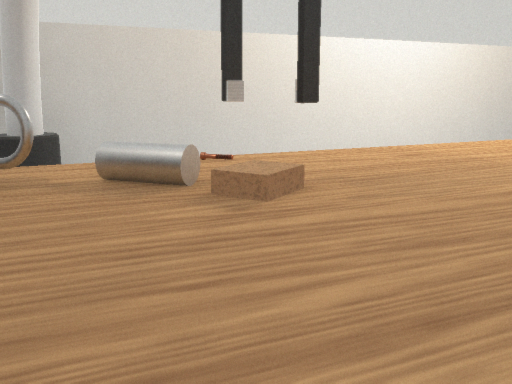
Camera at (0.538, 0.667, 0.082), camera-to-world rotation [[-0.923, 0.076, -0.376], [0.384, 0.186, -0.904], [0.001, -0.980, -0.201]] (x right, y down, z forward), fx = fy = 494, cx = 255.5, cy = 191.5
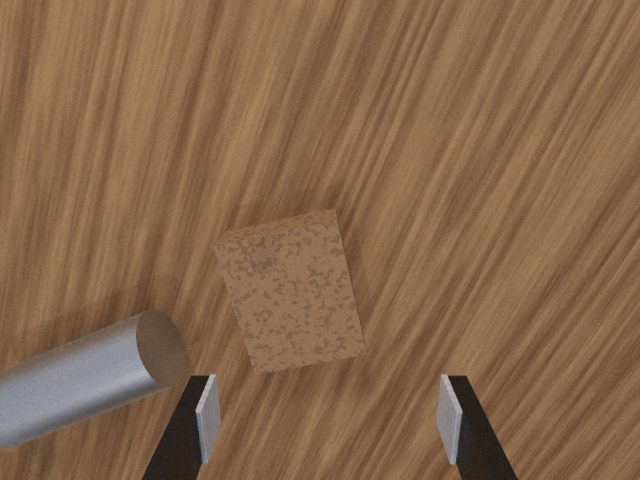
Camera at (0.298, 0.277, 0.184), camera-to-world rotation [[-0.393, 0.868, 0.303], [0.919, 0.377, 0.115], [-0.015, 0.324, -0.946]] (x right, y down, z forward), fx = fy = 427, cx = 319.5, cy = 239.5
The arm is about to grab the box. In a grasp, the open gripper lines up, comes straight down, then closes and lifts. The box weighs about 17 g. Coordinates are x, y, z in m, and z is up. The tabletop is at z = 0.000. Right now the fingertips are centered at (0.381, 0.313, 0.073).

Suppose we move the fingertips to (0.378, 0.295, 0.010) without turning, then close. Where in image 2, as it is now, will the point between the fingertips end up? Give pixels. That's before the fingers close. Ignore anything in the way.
(293, 283)

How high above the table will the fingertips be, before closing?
0.010 m

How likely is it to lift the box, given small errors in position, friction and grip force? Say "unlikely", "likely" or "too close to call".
likely
